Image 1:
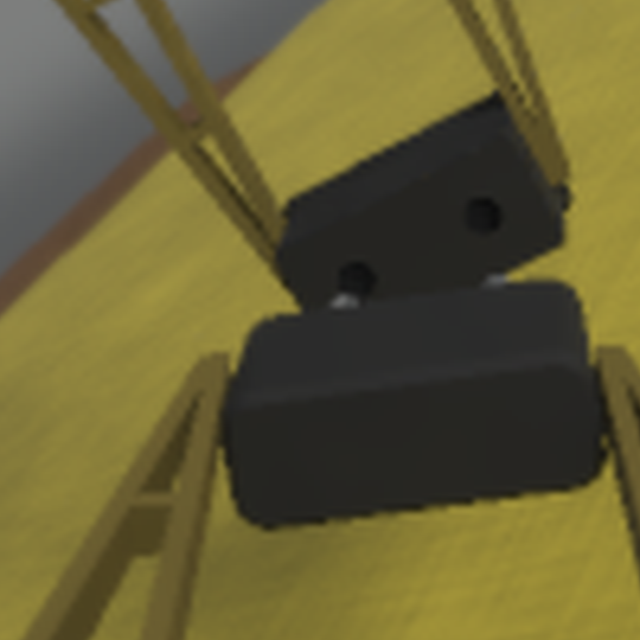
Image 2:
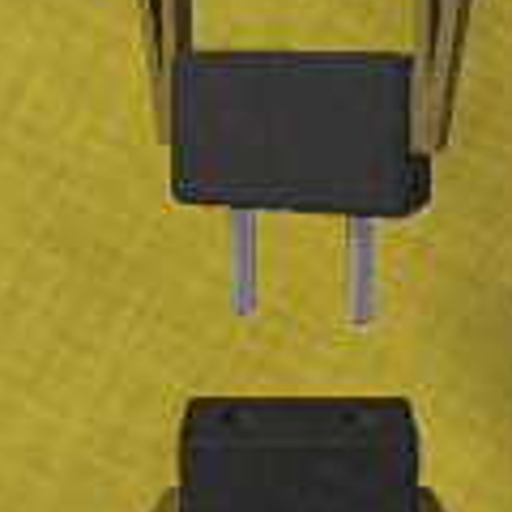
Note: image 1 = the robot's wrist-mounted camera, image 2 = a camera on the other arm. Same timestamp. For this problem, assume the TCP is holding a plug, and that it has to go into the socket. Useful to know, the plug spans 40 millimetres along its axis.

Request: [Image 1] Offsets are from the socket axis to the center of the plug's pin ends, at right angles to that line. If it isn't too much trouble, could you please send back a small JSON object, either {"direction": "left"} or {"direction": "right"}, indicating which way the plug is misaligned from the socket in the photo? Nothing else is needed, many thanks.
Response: {"direction": "right"}
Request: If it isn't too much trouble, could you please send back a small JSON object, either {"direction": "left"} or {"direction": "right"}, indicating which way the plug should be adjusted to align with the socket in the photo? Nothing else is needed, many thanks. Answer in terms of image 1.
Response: {"direction": "left"}
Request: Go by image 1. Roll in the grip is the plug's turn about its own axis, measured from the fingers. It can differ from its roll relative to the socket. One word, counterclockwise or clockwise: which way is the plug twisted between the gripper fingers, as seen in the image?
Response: counterclockwise
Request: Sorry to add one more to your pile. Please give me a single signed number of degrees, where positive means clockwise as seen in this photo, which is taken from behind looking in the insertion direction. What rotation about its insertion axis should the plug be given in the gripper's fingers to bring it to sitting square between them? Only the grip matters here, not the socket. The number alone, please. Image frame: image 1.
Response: 8
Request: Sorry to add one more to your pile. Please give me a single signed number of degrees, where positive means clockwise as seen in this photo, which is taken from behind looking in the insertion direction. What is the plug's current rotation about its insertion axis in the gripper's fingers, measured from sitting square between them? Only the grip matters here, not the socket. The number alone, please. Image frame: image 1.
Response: -8
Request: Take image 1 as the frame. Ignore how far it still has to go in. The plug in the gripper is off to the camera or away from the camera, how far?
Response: Away from the camera, 1.7 mm.
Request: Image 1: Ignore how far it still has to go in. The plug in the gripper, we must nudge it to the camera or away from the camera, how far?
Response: To the camera, 1.7 mm.
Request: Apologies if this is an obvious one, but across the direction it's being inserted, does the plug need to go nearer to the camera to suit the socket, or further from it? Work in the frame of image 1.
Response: nearer
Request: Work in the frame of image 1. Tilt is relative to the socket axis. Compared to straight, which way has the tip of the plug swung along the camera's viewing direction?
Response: Toward the camera
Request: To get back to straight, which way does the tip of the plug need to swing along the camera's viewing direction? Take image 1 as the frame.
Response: Away from the camera
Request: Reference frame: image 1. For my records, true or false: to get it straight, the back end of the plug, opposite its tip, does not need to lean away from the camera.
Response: True
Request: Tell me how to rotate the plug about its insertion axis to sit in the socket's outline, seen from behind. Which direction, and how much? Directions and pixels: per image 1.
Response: Counterclockwise, 20 degrees
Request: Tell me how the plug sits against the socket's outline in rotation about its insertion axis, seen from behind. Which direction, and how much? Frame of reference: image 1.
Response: Clockwise, 20 degrees
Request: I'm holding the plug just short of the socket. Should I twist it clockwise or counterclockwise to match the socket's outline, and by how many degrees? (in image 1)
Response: Counterclockwise, 20 degrees.
